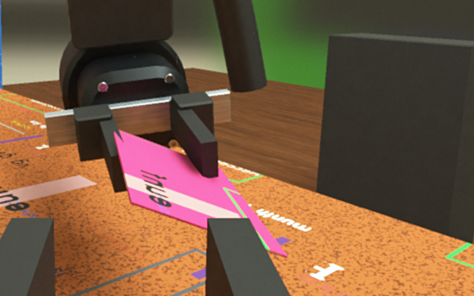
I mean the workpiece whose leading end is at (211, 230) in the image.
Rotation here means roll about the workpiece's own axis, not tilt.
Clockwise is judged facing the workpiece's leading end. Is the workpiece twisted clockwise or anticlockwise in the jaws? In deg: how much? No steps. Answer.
clockwise, 28°

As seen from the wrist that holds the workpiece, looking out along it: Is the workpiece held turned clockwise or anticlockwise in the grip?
anticlockwise

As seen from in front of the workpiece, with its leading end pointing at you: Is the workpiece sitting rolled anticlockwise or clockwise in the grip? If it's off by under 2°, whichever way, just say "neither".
clockwise

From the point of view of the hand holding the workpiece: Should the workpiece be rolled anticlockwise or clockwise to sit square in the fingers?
clockwise
